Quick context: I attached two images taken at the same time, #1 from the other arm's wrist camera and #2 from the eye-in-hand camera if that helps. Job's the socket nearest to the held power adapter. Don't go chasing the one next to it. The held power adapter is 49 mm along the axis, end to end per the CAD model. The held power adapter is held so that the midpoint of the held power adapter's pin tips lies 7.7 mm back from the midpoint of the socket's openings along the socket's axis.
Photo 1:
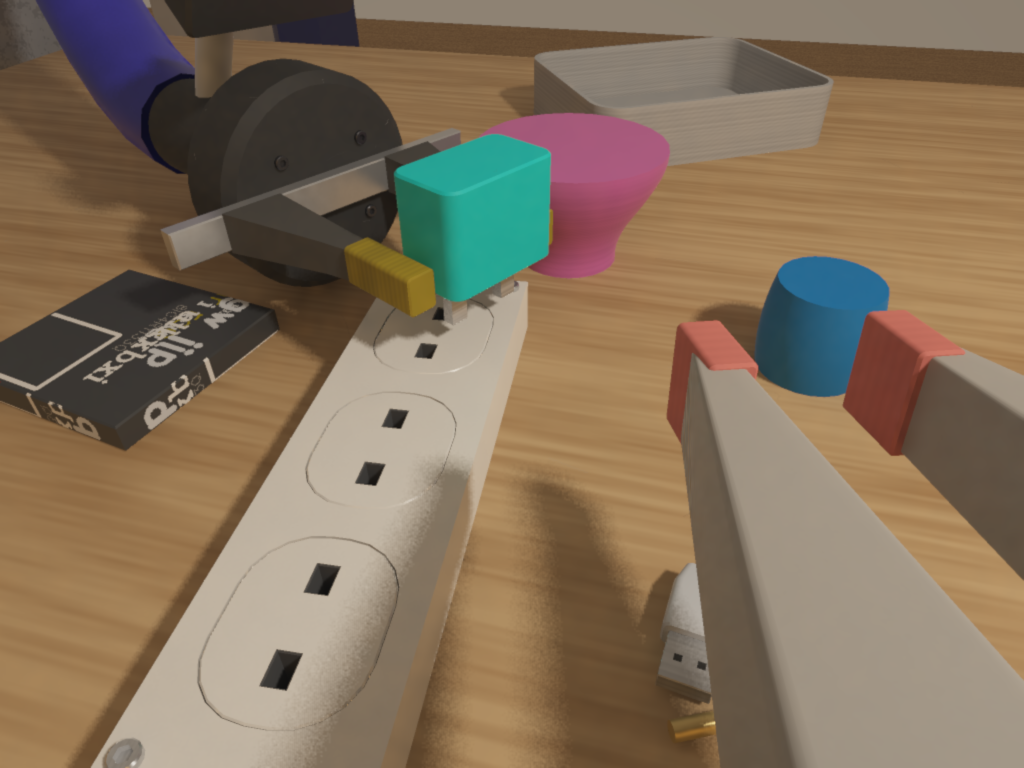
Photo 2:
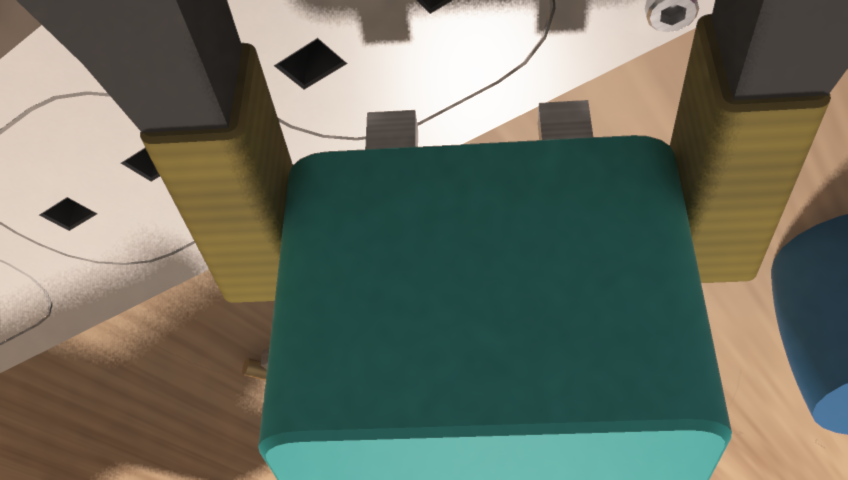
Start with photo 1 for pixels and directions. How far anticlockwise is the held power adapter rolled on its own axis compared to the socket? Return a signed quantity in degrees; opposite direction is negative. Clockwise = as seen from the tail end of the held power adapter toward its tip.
-33
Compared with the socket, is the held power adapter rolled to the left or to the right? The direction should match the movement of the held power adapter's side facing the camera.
Left
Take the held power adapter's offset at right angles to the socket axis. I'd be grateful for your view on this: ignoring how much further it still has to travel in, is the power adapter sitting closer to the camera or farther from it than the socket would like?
farther
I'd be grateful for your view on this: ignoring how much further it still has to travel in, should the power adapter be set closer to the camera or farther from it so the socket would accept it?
closer
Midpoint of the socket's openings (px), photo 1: (434, 331)
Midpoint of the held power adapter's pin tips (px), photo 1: (480, 306)
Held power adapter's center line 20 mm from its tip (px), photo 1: (478, 252)
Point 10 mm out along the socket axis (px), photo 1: (432, 306)
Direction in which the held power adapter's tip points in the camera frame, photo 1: [0.01, 0.78, 0.62]
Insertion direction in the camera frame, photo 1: [0.01, 0.78, 0.62]
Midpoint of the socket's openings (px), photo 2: (372, 26)
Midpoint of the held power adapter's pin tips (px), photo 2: (477, 114)
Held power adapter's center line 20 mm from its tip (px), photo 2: (482, 240)
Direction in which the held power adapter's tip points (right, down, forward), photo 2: [0.00, -0.82, 0.57]
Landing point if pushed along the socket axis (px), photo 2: (475, 71)
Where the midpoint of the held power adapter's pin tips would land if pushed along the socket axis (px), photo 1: (481, 326)
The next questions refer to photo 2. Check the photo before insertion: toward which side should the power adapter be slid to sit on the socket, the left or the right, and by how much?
The left, 13 mm
